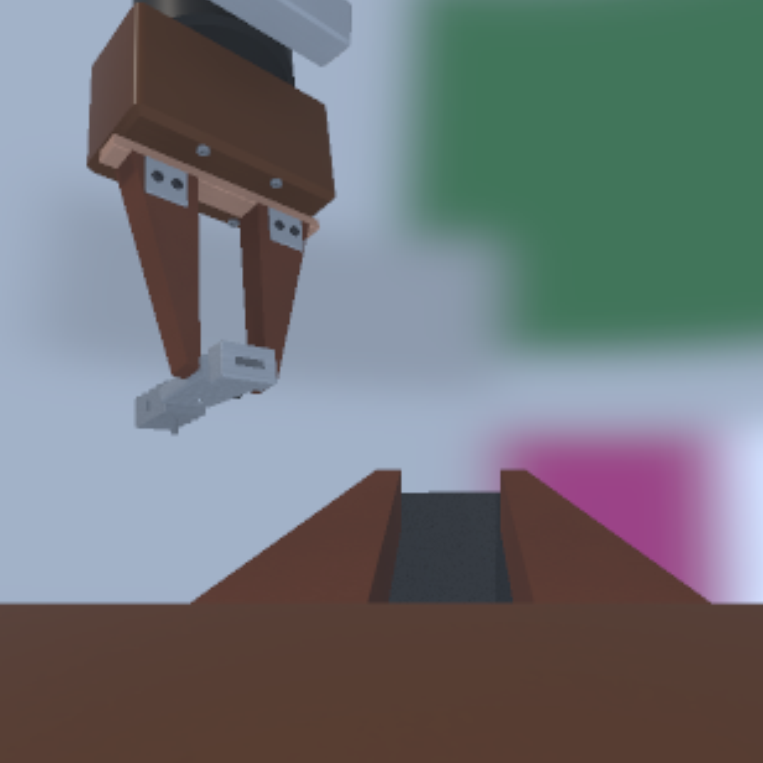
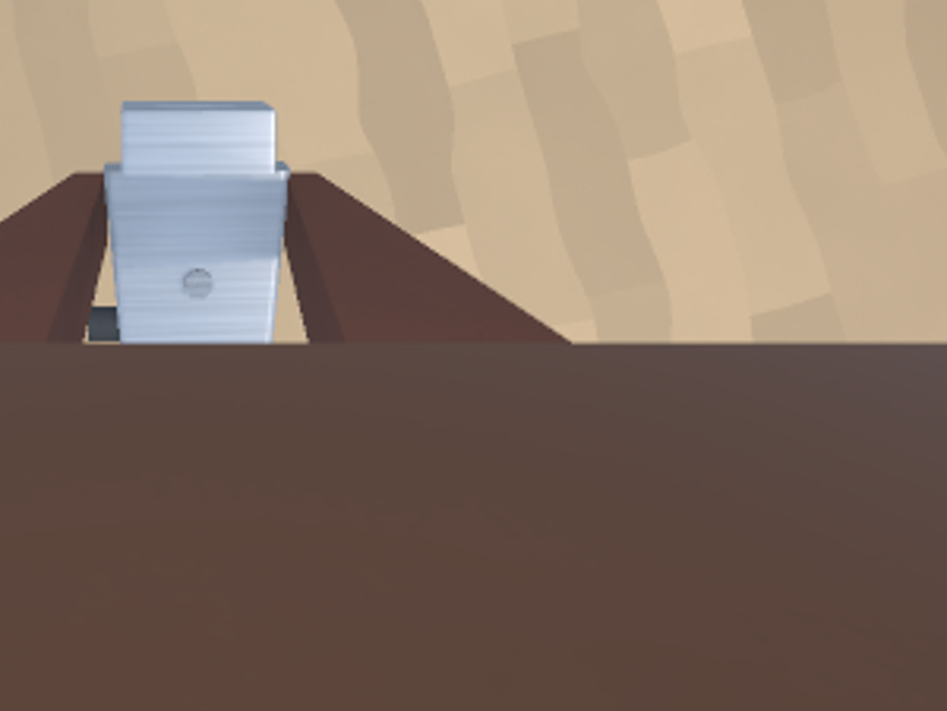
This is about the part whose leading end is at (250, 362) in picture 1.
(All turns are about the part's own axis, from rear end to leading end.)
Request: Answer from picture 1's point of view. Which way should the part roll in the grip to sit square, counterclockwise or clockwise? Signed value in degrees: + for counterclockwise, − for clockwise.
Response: -4
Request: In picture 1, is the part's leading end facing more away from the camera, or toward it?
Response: Toward
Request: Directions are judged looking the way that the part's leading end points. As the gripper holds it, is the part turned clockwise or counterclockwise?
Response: Clockwise
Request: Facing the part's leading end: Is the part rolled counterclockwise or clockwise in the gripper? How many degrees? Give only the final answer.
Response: Counterclockwise, 4°
